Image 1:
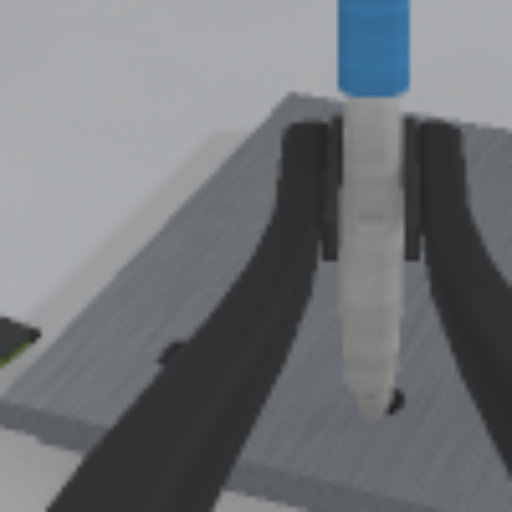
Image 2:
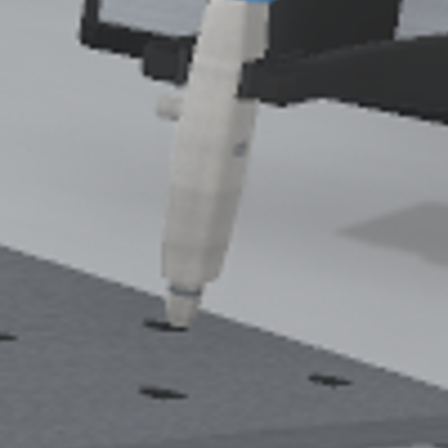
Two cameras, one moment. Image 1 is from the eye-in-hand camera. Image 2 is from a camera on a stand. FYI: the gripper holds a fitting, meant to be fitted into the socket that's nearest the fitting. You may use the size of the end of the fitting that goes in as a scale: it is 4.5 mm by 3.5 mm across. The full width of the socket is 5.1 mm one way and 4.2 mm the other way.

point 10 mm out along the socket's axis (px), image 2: [180, 242]
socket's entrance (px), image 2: [165, 327]
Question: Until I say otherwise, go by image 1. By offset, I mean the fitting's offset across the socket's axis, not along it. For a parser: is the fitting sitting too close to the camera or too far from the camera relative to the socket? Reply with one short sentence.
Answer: It is too close to the camera.
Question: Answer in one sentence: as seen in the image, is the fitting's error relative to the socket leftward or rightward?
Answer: Its error is leftward.
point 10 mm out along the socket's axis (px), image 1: [381, 318]
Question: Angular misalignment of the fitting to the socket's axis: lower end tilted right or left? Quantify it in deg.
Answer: 0°
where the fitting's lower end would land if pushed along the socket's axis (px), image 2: [181, 326]
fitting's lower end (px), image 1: [370, 413]
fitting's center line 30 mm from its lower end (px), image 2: [226, 72]
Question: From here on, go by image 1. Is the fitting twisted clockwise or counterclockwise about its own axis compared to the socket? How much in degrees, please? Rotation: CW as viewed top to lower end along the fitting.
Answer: Hard to tell from this view: somewhere between 4° clockwise and 43° counterclockwise. A closer look or another angle would help.
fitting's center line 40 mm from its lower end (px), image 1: [373, 68]
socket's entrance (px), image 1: [380, 400]
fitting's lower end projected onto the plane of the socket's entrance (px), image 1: [370, 414]
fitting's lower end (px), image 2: [181, 325]
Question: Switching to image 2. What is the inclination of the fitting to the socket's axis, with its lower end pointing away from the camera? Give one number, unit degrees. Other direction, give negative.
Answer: 0
